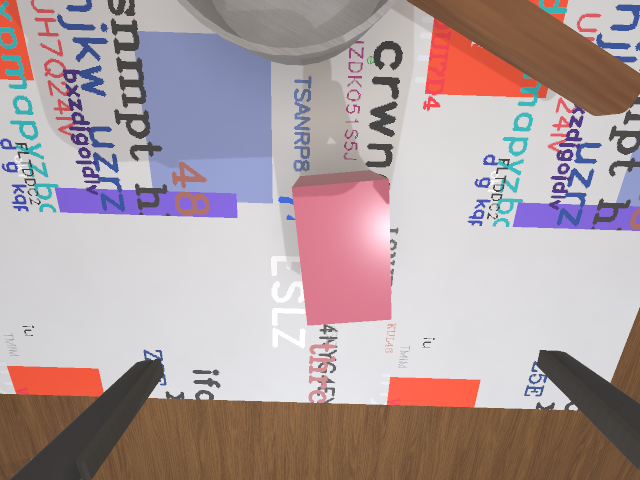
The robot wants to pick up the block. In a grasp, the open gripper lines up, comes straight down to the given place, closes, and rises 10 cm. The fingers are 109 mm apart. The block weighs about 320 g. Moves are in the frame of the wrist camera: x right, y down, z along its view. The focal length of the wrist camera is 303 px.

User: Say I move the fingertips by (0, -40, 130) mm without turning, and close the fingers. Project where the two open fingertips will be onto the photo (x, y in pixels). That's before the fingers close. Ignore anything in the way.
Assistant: (256, 235) and (407, 231)

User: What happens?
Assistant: It's held firmly, and lifts cleanly.

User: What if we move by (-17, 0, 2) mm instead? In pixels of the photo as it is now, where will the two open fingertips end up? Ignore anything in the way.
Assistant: (110, 362) and (473, 354)

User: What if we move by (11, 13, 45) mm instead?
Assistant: (239, 353) and (487, 347)
